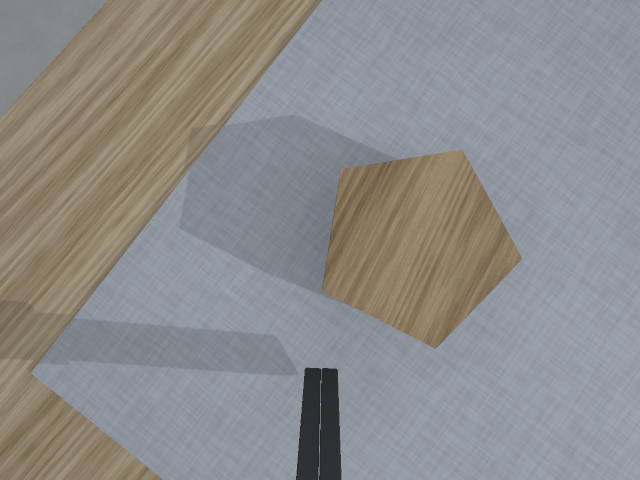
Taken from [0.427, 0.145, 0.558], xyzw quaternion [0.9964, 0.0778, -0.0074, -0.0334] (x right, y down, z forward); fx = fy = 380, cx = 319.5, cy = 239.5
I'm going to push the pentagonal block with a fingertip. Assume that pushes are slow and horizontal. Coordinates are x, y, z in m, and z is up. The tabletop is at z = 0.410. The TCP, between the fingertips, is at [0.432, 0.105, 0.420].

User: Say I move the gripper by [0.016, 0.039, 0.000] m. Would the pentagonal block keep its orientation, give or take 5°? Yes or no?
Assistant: Yes
